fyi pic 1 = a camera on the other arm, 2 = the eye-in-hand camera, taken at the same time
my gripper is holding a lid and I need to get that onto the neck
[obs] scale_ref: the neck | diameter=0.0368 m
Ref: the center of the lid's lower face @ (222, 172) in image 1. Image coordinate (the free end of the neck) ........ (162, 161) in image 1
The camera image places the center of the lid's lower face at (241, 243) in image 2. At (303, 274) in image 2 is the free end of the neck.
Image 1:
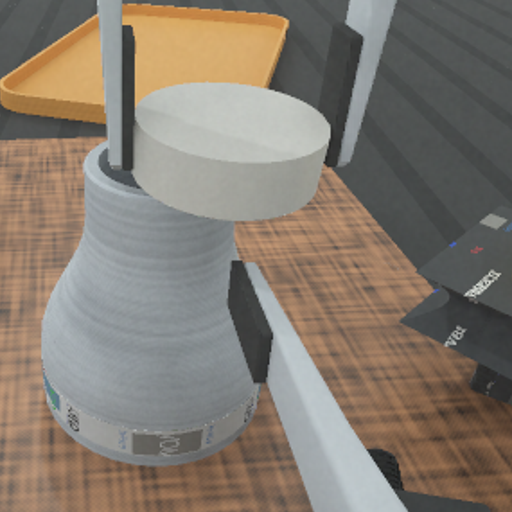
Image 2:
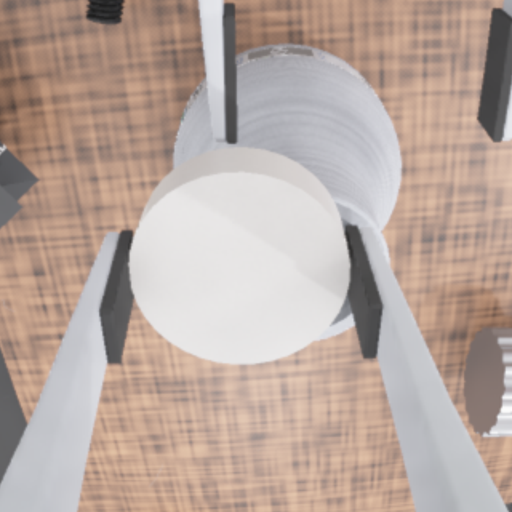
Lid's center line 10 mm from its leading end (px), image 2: (239, 267)
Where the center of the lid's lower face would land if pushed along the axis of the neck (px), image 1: (222, 177)
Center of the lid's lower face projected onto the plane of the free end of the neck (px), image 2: (241, 240)
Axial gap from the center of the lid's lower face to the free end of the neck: 1.1 mm
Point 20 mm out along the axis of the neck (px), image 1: (166, 76)
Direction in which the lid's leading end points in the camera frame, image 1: [-0.04, 0.80, 0.60]
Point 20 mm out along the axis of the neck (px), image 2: (311, 332)

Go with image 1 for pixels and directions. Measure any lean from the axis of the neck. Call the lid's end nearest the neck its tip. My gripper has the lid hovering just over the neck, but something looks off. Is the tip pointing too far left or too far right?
Too far left.

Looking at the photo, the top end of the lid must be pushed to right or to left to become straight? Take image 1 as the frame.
left

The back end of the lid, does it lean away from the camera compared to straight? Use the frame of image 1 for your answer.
No

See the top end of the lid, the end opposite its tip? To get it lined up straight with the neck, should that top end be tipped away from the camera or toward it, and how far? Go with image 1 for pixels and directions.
Away from the camera, 1.9 degrees.
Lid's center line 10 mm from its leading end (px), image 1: (229, 130)

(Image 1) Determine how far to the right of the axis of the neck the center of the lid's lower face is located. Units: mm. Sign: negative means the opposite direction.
13.9

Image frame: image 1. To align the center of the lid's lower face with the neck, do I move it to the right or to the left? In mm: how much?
13.9 mm left

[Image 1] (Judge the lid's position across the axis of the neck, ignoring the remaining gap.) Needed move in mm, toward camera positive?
-6.2 mm

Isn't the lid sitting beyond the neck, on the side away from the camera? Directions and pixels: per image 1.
No
